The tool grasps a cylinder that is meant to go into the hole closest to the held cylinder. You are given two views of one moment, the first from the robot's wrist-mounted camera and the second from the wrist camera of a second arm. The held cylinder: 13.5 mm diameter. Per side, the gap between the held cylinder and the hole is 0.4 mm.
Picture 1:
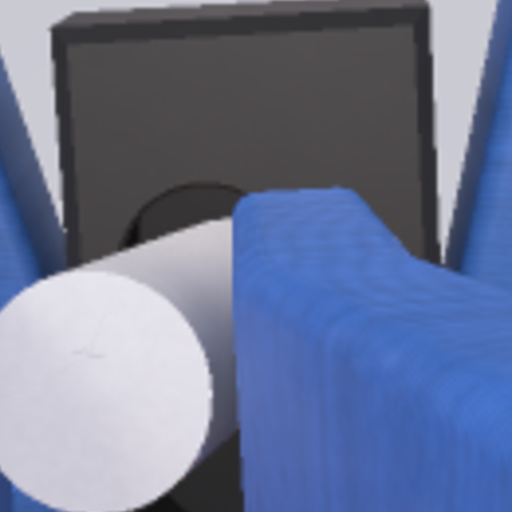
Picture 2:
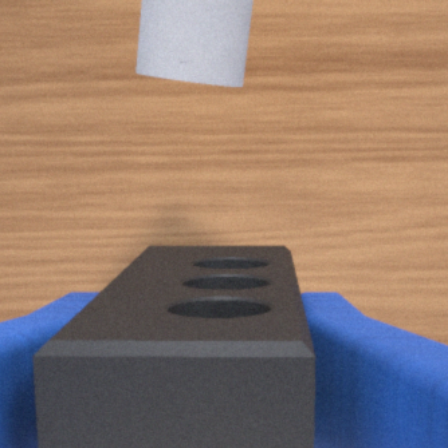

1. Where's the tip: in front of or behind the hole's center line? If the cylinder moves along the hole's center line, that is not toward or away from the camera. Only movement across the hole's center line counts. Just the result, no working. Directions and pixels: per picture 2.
In front
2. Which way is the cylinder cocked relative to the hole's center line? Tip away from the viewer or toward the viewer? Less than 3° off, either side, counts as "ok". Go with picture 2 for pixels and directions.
Away
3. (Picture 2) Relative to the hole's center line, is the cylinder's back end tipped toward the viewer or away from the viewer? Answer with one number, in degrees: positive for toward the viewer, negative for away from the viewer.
5.4
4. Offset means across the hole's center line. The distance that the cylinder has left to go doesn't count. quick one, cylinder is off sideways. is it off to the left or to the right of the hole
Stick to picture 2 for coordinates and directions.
to the left
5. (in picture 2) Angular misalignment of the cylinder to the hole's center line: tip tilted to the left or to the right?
Left
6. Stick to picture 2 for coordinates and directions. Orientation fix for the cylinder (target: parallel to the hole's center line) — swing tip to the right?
Yes
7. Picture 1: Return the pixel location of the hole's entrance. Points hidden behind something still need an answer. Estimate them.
(205, 271)
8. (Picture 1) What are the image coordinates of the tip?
(230, 312)
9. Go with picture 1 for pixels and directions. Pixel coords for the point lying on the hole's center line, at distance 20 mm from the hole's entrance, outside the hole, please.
(192, 314)
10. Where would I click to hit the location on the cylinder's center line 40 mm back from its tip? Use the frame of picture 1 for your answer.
(108, 383)
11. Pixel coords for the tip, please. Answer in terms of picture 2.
(189, 79)
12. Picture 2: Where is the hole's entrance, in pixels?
(219, 306)
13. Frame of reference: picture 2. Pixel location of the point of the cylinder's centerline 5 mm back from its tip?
(193, 38)
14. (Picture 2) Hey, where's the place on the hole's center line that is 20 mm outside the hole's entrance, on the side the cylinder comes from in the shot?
(217, 157)
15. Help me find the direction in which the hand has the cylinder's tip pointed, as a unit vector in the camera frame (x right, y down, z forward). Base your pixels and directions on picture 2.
[-0.13, 0.94, 0.31]
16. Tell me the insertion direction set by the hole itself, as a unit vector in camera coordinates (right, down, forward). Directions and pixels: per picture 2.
[0.00, 0.97, 0.22]
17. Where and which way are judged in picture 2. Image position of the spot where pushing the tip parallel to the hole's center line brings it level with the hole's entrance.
(193, 309)
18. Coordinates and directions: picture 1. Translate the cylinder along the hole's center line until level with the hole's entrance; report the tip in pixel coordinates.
(243, 248)
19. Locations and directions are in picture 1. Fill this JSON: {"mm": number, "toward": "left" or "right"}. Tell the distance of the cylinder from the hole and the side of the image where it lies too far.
{"mm": 3.3, "toward": "right"}
